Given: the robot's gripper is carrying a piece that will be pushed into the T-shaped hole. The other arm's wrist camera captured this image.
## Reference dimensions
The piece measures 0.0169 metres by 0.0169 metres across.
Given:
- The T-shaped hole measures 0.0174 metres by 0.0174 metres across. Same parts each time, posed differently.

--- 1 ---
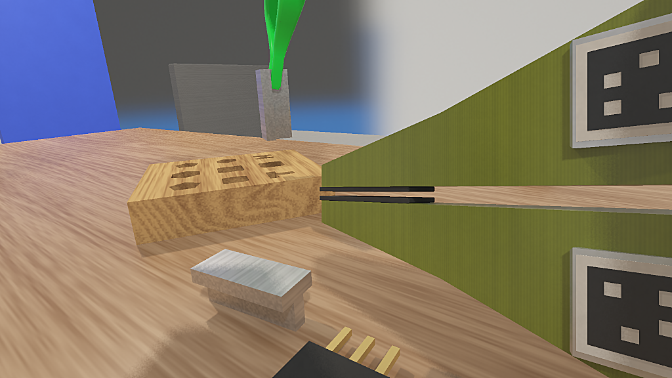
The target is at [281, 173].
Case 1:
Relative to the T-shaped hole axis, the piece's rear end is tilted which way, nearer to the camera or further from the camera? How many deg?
0 degrees
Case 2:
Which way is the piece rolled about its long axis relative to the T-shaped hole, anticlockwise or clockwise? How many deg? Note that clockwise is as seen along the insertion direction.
0 degrees
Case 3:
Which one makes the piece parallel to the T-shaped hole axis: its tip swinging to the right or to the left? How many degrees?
0 degrees
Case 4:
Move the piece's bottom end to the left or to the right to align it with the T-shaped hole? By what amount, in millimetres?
0 mm

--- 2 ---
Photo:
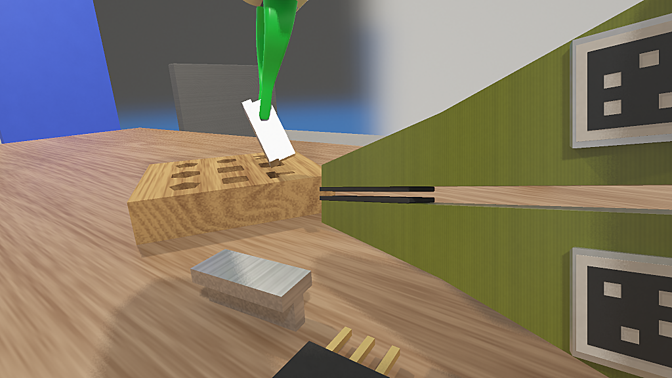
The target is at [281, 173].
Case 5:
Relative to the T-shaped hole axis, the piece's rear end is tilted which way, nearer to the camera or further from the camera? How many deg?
26 degrees further
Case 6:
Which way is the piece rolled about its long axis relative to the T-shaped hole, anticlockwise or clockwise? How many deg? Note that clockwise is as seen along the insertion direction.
7 degrees clockwise
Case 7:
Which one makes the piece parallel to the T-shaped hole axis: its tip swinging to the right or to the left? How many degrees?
20 degrees left
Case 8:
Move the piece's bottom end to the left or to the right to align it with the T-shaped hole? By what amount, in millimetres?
2 mm left

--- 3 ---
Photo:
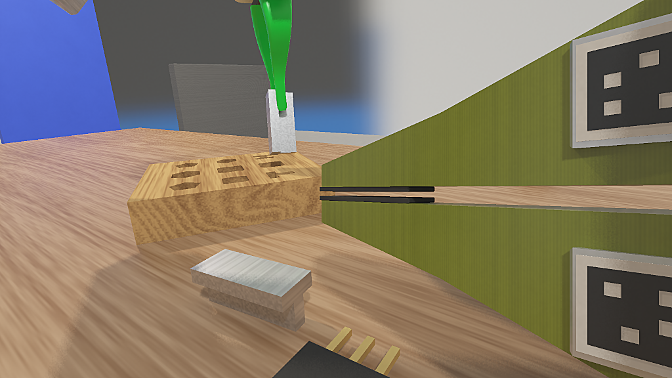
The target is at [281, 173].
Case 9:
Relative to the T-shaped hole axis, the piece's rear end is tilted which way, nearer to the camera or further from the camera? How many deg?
17 degrees further
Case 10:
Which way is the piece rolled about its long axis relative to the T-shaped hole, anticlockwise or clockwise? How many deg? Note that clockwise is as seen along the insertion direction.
3 degrees clockwise
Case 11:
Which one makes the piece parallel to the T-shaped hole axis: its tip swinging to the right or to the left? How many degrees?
1 degree right
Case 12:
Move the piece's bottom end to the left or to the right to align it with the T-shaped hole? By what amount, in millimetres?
3 mm left

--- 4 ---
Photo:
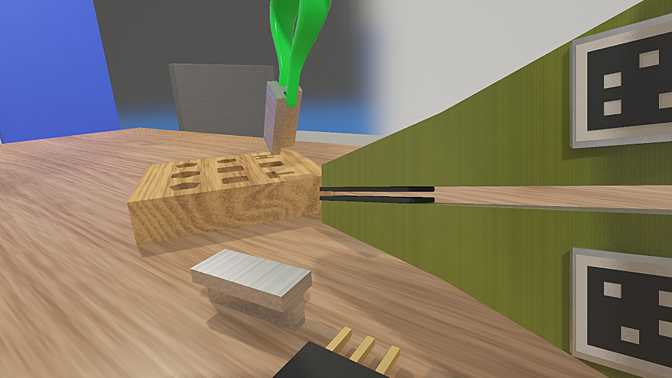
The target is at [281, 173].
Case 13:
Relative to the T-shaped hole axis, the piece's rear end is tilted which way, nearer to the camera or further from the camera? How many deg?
31 degrees nearer
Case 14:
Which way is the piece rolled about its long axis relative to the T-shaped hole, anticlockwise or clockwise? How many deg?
6 degrees anticlockwise
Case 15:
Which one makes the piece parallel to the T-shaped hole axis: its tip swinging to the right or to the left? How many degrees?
8 degrees right
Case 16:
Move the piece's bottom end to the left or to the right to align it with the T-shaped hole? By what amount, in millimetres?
1 mm left

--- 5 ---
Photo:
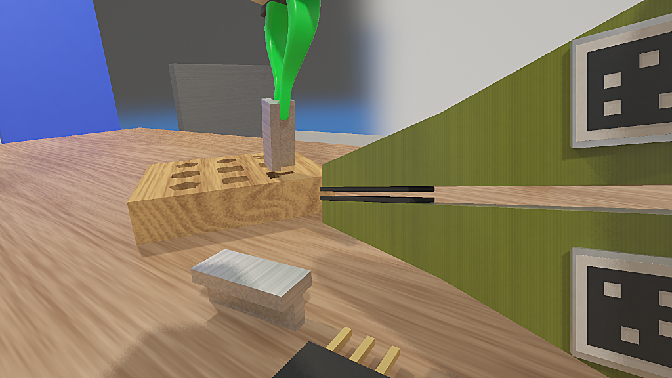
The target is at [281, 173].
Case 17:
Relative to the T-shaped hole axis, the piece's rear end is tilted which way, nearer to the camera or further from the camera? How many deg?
8 degrees nearer
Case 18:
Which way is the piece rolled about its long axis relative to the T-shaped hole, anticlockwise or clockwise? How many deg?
6 degrees anticlockwise
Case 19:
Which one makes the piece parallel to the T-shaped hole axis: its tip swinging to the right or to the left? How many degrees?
4 degrees right
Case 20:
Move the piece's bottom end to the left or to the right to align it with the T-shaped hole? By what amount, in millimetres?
0 mm

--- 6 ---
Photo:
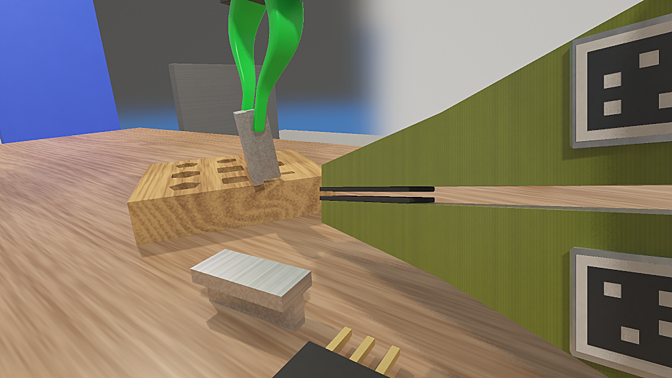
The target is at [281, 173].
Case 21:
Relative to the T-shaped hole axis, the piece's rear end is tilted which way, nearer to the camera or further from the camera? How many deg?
1 degree nearer
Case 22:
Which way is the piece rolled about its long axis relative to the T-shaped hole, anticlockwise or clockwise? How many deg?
0 degrees
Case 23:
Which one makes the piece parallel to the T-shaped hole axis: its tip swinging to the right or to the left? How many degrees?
7 degrees left
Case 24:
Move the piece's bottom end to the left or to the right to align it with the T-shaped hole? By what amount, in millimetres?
9 mm right

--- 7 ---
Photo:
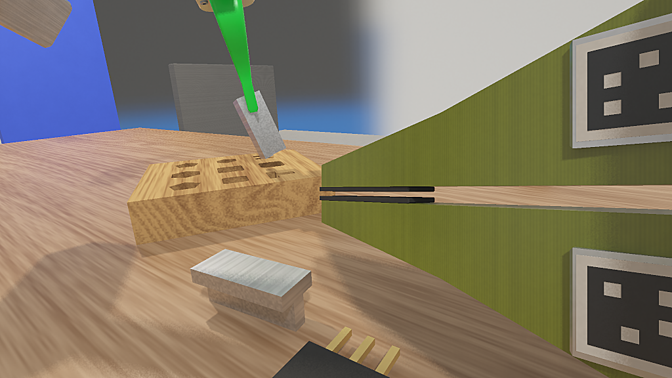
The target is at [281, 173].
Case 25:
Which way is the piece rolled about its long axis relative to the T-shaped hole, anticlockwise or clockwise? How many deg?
4 degrees anticlockwise
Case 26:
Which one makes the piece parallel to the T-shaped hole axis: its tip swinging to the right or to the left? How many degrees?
20 degrees left
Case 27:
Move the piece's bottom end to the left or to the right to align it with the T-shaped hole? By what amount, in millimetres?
3 mm right

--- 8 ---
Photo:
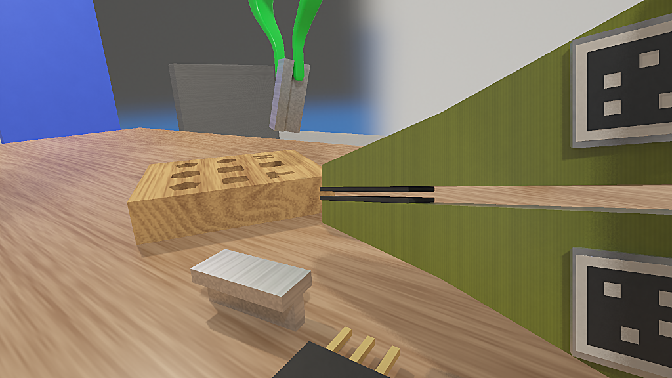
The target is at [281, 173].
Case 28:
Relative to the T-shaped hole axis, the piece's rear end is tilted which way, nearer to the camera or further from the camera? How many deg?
1 degree further
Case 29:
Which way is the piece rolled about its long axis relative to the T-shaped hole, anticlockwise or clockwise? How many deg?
1 degree clockwise
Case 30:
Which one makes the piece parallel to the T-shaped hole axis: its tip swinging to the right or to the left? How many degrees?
13 degrees right
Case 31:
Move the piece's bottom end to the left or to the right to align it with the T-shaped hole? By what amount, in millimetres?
5 mm left
